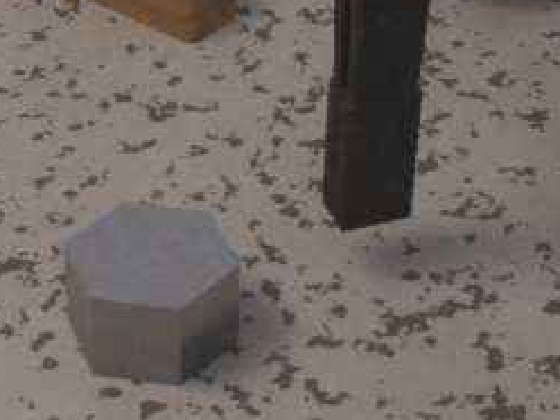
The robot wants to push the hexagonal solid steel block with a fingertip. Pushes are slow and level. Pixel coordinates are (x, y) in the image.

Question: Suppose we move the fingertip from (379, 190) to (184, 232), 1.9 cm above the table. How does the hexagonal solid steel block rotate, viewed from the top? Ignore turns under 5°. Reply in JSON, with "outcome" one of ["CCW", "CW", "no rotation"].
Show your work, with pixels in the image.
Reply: In the image, it goes mostly left.
The center of mass is at (151, 292). Projected to the push's height, it's at (151, 275).
The push's line passes above the center of mass.
Pushing left, above the center of mass, turns it counterclockwise.
Answer: {"outcome": "CCW"}
